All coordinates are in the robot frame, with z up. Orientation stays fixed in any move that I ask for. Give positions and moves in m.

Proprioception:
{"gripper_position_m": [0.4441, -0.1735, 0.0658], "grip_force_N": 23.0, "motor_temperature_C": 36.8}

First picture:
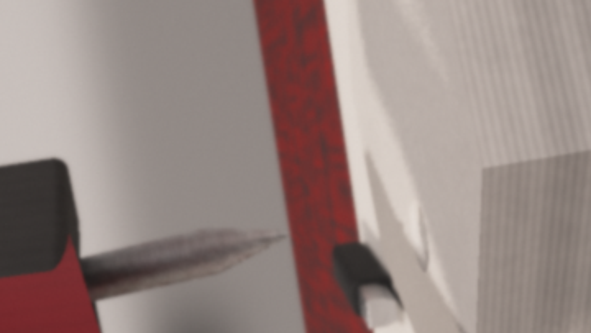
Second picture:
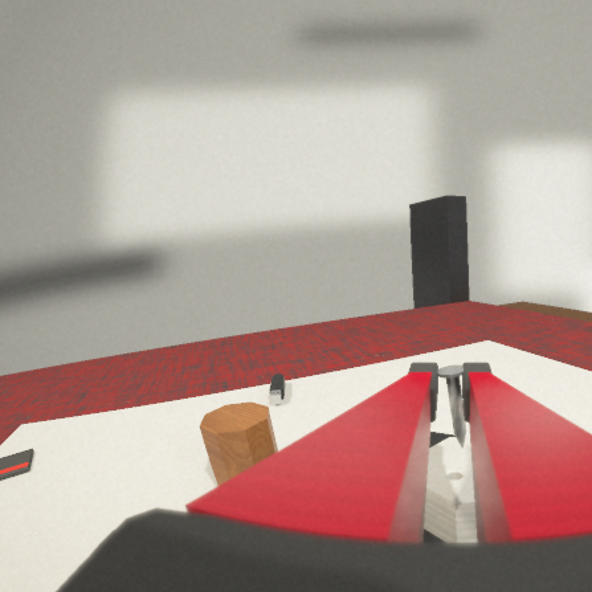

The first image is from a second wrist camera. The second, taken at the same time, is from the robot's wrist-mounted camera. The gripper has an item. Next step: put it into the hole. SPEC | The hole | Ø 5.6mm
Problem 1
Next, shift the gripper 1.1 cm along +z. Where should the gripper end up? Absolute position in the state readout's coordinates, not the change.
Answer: [0.4441, -0.1735, 0.0768]
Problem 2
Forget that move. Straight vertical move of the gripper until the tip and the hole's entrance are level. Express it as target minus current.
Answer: [0.0000, 0.0000, -0.0118]
